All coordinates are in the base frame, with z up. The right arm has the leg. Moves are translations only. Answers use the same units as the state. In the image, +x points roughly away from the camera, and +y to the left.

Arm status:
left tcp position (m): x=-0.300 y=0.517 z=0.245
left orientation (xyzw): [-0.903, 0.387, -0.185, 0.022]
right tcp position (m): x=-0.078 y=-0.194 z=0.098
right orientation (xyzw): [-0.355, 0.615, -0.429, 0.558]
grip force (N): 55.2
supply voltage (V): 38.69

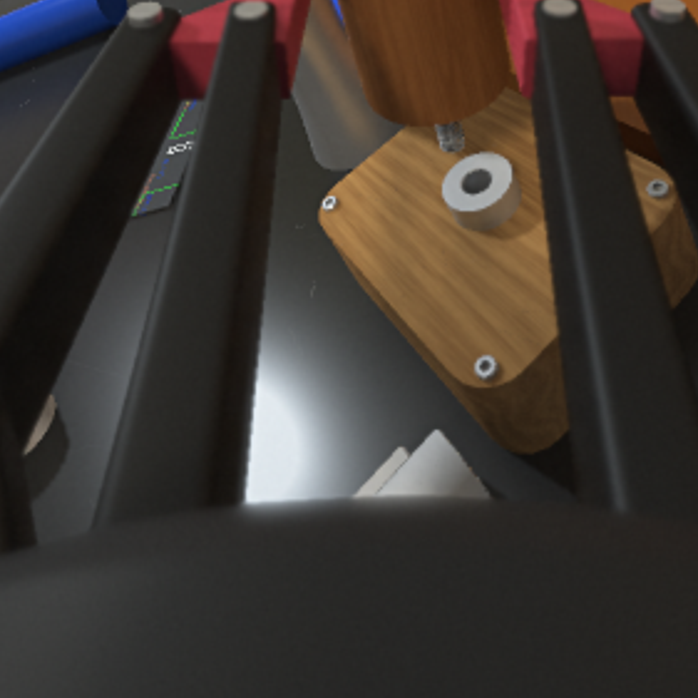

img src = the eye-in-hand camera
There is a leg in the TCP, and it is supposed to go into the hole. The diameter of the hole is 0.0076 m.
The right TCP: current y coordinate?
-0.194
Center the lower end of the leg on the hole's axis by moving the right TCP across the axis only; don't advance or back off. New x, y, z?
x=-0.076 y=-0.195 z=0.098
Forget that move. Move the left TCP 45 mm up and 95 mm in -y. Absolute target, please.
x=-0.300 y=0.422 z=0.290
